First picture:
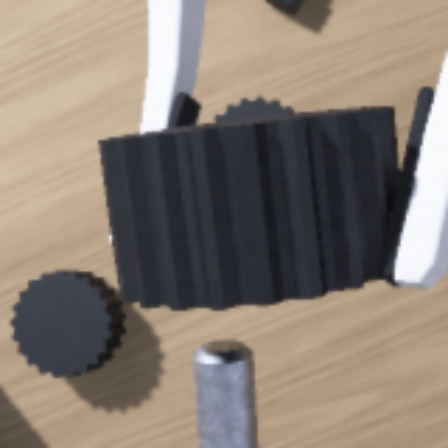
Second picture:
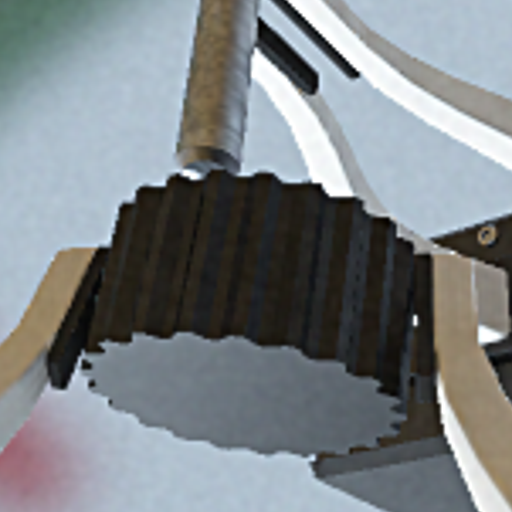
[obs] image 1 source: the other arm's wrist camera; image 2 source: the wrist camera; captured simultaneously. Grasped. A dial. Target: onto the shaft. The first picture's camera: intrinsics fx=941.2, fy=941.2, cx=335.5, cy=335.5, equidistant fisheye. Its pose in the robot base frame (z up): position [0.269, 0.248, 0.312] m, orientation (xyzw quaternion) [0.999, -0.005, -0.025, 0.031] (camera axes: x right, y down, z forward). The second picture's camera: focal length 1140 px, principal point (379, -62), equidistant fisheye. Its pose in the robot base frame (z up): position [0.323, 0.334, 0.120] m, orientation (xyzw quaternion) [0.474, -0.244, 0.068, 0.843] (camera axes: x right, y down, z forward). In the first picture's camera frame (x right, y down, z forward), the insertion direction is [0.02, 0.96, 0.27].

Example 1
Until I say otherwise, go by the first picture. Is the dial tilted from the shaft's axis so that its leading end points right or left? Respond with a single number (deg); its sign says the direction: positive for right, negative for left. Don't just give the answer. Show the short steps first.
Leading end at (263, 274)
10 mm back along its center line: (254, 194)
If it were straight, that would be at (260, 194)
The difference has a component of 6.4 px left
At about 8.25 px/mm, that's 6.4 / 8.25 = 0.8 mm
Its tail end leans asin(0.8 / 10) = 5° that way, so its leading end points right
Final answer: 5
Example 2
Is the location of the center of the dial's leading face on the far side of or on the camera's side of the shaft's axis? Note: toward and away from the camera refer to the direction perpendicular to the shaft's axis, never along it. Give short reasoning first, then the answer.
The first picture: leading end at (263, 274), shaft at (222, 345)
The second picture: leading end at (265, 252), shaft at (206, 174)
Let g be the gap along the axis, d the offset away from the first picture's camera, and s the offset to the right in the first picture
s ≈ 5.7 mm
In the first picture it looks 8.4 mm out along the axis: 0.96 g + 0.27 d - 0.01 s = 8.4
In the second picture it looks 8.0 mm across the axis (right is positive): -0.76 d + 0.65 s = 8.0
Solving: g = 10.4 mm, d = -5.7 mm
Final answer: Camera's side
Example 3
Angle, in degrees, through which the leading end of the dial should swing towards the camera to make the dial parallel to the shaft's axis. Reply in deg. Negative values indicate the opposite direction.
-1
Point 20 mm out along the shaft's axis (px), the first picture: (214, 193)
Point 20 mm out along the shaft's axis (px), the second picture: (188, 319)
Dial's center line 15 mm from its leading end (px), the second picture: (246, 369)
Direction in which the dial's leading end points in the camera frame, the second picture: [0.09, -0.71, 0.70]
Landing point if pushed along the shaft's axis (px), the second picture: (271, 179)
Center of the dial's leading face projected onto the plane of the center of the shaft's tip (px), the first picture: (267, 355)
